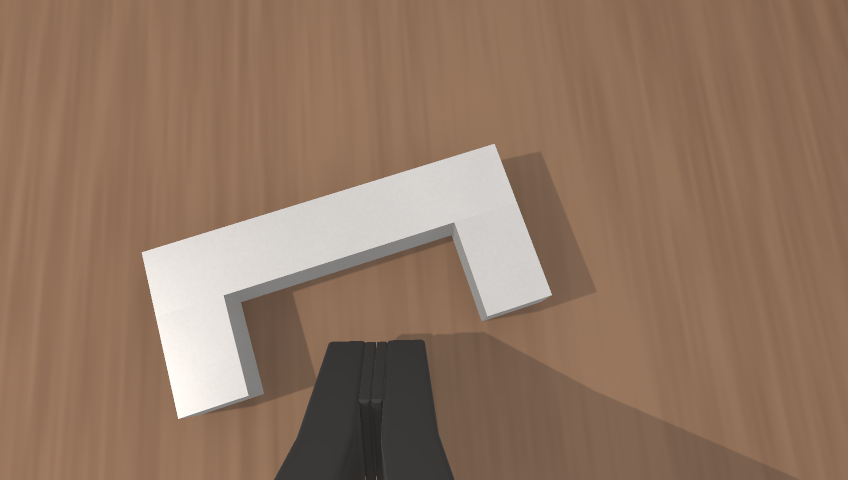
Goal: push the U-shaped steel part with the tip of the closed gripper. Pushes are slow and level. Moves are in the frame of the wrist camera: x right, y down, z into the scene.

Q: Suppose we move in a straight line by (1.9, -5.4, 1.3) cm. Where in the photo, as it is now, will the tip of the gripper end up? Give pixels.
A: (458, 153)

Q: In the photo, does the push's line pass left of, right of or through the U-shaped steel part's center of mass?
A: Right of it

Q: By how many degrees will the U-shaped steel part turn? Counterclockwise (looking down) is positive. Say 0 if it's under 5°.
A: 31

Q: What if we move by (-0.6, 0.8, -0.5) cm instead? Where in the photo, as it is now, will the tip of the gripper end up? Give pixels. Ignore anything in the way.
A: (352, 421)

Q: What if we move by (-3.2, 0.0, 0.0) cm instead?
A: (239, 379)
